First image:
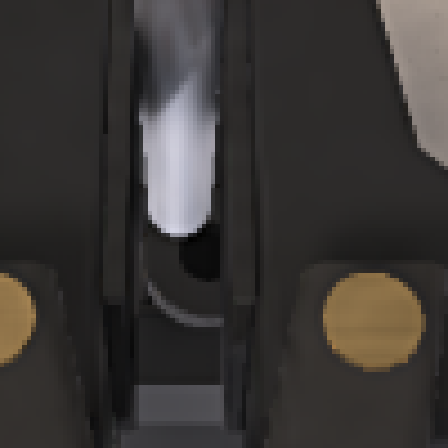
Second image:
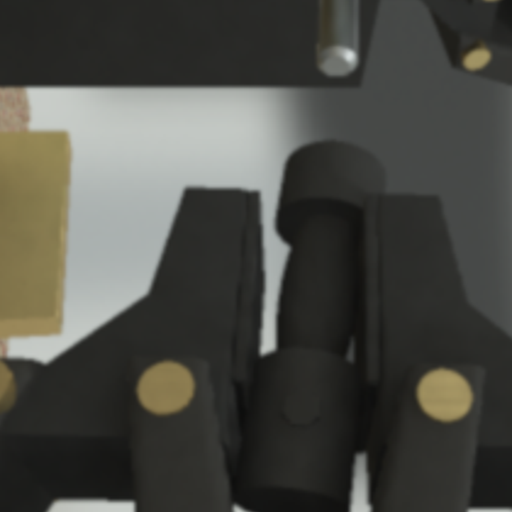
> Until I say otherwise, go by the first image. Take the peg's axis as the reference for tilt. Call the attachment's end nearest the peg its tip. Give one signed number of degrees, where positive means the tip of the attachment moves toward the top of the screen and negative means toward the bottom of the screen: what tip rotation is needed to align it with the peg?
5

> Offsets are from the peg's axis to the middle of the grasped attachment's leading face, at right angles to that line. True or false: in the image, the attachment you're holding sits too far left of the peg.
False
